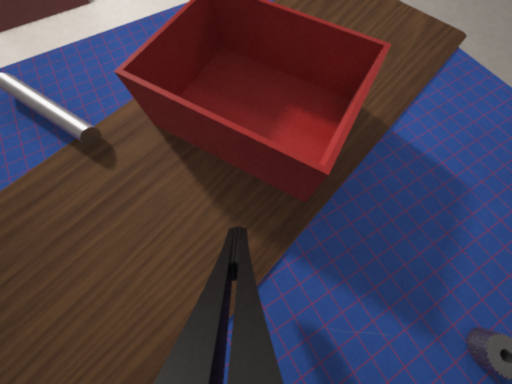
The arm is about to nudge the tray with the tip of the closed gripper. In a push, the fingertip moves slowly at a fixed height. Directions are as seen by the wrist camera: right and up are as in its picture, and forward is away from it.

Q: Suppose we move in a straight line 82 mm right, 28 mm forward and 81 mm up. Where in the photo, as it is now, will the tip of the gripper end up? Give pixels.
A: [349, 121]

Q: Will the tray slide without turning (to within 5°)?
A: No.

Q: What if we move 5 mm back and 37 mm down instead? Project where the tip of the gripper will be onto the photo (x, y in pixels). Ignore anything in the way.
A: [237, 298]

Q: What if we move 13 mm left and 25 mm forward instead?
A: [224, 227]

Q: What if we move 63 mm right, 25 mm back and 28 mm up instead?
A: [360, 189]

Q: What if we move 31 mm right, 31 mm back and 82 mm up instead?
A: [298, 73]
